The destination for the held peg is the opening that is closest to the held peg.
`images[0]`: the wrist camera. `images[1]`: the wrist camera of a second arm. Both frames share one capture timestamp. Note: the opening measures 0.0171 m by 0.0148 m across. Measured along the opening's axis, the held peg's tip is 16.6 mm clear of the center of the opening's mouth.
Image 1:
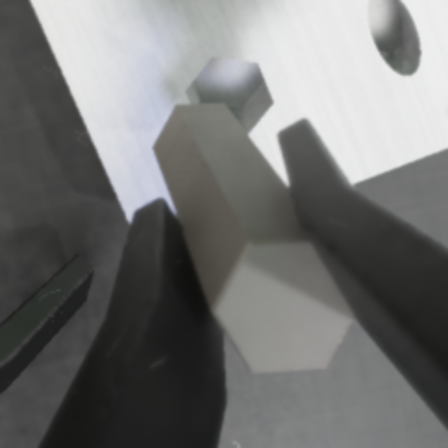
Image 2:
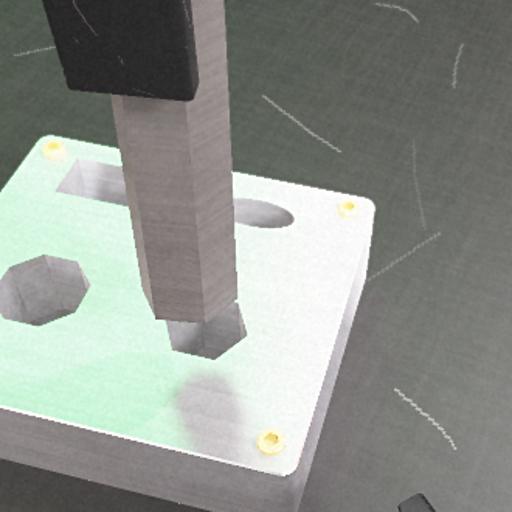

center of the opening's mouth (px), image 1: [229, 97]
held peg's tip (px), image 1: [199, 144]
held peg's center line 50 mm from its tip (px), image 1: [256, 247]
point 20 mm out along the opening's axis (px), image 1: [234, 133]
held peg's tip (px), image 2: [190, 295]
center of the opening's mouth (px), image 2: [205, 326]
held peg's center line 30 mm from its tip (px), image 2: [173, 134]
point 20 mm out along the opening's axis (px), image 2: [196, 254]
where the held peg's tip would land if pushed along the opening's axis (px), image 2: [198, 353]
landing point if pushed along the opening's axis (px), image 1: [199, 113]
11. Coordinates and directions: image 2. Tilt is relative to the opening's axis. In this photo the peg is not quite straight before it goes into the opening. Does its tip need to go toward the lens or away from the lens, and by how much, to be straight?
Away from the lens, 9°
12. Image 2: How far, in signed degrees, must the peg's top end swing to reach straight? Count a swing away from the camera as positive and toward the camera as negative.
-9°
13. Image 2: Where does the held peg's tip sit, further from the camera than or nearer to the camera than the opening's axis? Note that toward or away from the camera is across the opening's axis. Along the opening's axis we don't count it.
nearer
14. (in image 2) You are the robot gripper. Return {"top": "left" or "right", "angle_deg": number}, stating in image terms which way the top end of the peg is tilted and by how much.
{"top": "right", "angle_deg": 2}
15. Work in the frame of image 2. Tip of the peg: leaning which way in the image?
Left
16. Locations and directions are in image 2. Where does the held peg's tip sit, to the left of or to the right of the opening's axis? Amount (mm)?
left, 2.1 mm
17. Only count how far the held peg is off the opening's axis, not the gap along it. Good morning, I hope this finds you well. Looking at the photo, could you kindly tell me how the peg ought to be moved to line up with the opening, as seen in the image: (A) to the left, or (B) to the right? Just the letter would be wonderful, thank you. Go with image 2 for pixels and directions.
B
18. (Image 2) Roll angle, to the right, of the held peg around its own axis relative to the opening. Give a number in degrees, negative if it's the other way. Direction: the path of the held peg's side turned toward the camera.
8
